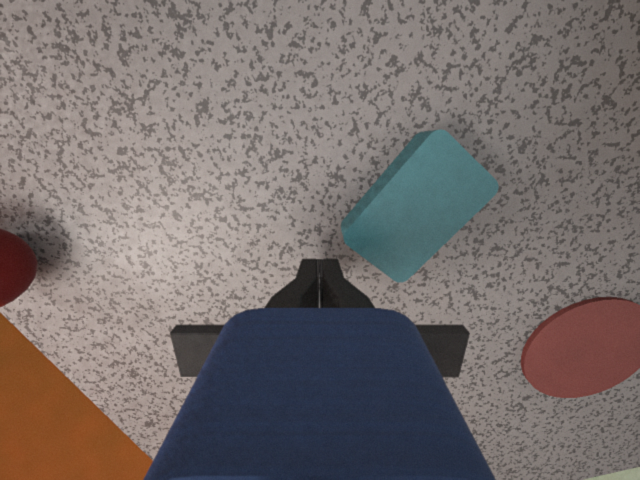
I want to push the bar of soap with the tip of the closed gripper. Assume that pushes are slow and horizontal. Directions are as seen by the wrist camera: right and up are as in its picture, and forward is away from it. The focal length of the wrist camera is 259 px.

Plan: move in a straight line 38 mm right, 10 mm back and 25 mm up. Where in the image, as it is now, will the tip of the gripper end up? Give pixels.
(381, 234)

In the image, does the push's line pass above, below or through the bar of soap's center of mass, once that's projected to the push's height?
Through it

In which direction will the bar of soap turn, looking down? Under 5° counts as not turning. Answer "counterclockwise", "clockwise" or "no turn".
no turn

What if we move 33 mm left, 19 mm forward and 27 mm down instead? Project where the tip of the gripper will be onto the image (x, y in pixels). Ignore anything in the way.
(273, 306)

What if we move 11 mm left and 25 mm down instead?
(302, 311)

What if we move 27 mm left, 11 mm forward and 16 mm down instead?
(280, 294)

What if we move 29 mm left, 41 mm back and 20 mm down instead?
(261, 323)
